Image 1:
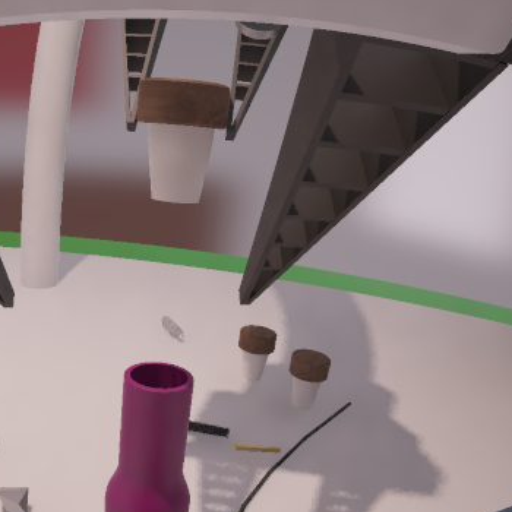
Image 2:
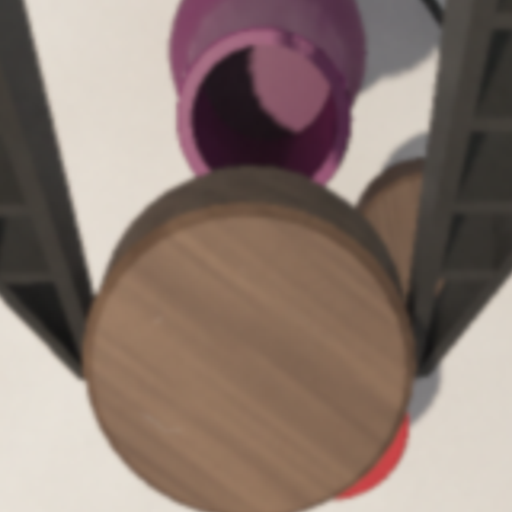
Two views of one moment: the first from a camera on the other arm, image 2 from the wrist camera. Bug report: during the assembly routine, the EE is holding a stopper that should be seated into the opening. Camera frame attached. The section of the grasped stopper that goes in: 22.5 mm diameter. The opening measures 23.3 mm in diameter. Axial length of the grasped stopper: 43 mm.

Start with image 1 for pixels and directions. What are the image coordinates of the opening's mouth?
[159, 375]
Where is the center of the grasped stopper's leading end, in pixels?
[175, 199]
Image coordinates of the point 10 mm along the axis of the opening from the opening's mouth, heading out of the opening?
[161, 352]
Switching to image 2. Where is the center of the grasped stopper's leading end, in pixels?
[256, 246]
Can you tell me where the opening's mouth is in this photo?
[264, 122]
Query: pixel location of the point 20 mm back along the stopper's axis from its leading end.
[253, 299]
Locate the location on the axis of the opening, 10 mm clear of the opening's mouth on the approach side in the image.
[263, 136]
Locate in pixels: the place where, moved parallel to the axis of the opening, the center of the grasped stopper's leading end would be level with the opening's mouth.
[263, 121]
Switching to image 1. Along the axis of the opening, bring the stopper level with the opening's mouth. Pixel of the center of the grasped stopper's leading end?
[159, 375]
